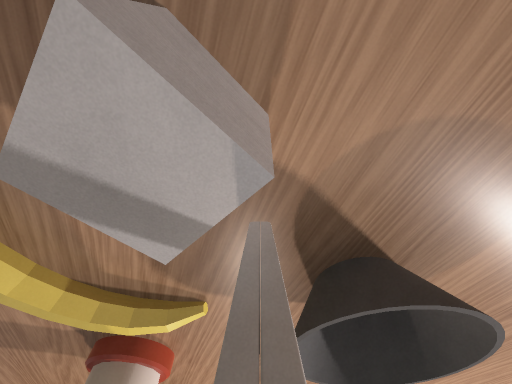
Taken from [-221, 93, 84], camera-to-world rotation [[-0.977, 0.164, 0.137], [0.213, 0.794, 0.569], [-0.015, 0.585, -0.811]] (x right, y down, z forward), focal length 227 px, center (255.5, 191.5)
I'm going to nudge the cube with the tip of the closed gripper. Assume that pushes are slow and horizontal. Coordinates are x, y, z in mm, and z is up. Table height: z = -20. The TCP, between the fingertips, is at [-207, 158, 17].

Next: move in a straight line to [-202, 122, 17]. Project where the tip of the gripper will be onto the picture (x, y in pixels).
[220, 153]

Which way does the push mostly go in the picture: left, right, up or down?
up

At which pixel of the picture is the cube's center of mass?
[166, 137]

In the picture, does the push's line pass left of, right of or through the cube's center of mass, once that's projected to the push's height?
Right of it

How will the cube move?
It slides, and turns counterclockwise by about 20° (seen from above).

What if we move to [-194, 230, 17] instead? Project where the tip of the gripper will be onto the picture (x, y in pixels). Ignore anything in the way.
[263, 316]

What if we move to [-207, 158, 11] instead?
[260, 217]

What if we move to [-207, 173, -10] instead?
[265, 212]

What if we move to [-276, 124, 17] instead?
[474, 109]

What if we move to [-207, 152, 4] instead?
[257, 197]

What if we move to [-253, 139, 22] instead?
[390, 178]
